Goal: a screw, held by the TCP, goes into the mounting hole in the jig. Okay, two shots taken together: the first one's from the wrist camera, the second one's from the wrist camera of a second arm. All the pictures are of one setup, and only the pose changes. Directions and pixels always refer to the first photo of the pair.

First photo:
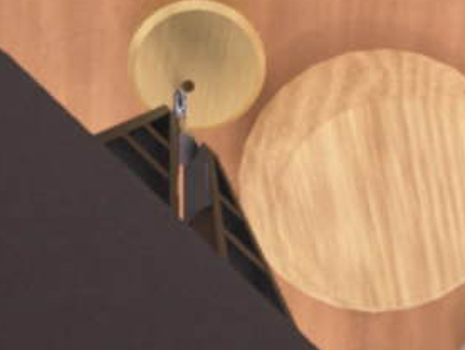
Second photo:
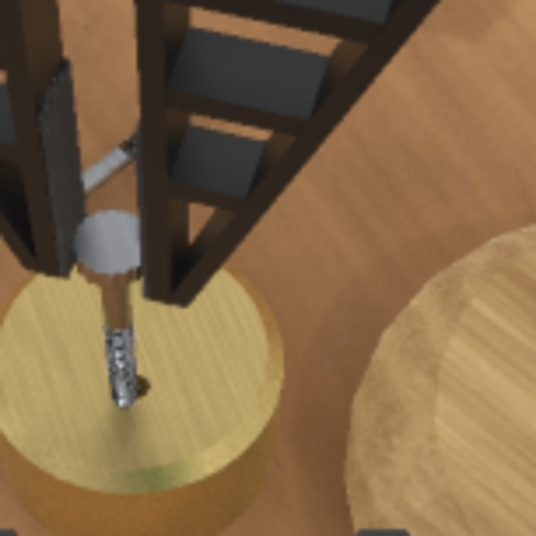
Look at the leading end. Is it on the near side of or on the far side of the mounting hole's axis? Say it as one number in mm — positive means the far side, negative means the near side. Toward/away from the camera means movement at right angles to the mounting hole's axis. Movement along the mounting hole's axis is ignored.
1.4

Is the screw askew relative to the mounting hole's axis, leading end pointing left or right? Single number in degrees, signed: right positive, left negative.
0

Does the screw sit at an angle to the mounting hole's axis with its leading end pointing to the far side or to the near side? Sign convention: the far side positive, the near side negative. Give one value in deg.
0

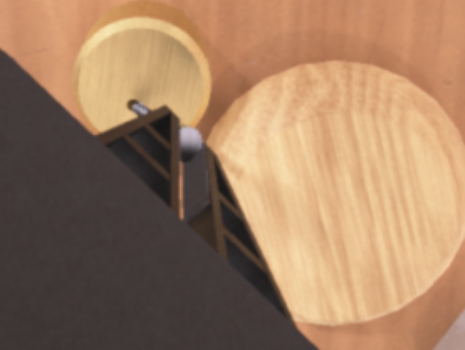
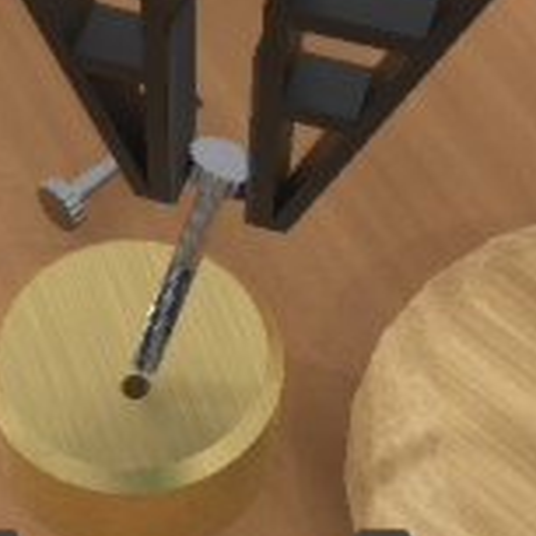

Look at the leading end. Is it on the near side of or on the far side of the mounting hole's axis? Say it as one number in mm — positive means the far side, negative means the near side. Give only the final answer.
-0.6

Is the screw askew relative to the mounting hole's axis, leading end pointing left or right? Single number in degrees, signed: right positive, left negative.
-23

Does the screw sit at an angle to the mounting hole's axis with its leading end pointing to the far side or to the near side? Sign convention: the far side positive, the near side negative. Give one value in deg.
11

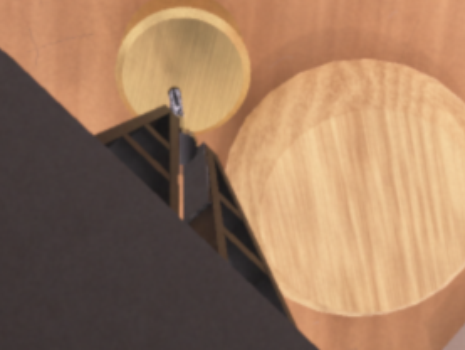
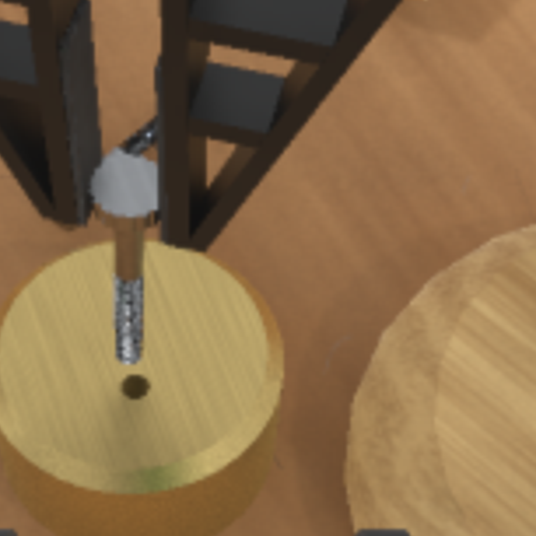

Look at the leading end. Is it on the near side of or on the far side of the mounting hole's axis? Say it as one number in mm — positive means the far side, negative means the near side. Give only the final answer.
-1.4

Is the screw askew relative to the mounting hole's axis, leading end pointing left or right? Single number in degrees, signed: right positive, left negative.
-3

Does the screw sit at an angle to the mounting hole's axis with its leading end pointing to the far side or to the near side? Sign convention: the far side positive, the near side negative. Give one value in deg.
0
